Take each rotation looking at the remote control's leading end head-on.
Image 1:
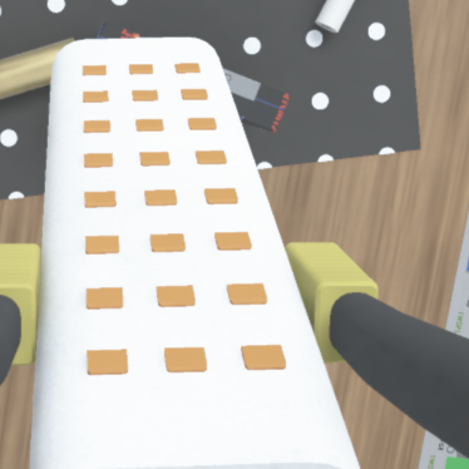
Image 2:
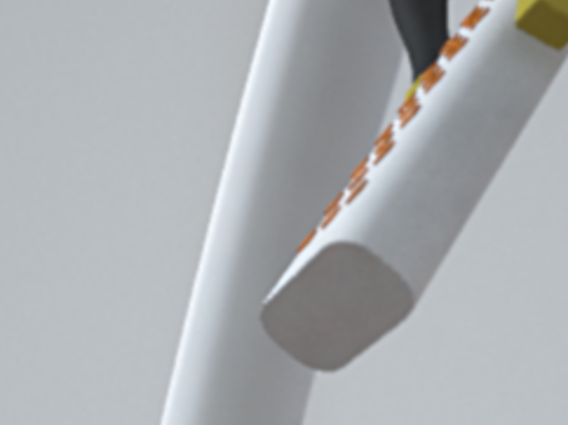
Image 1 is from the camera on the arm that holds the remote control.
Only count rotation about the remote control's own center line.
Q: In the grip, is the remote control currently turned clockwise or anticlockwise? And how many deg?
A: clockwise, 1.7 deg
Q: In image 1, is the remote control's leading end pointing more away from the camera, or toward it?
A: away
